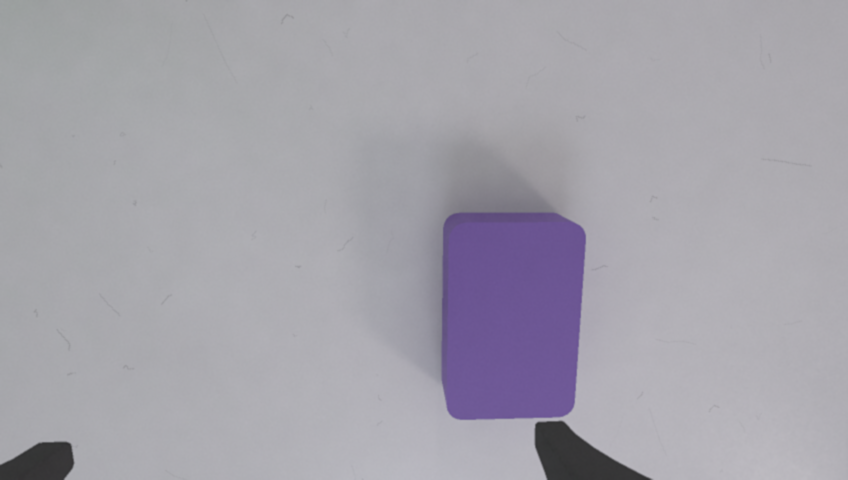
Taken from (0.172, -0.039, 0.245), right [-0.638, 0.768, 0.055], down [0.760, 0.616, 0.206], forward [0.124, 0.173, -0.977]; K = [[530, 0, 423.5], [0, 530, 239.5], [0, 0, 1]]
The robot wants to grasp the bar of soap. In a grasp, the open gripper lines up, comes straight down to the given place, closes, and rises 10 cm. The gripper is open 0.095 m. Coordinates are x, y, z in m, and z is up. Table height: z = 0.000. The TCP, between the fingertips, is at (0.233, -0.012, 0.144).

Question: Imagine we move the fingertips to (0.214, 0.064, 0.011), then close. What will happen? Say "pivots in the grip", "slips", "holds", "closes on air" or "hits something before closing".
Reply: holds

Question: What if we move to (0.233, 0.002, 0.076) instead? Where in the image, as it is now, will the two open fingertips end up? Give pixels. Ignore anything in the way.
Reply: (230, 353) and (512, 344)

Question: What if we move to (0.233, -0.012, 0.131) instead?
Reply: (107, 418) and (519, 402)
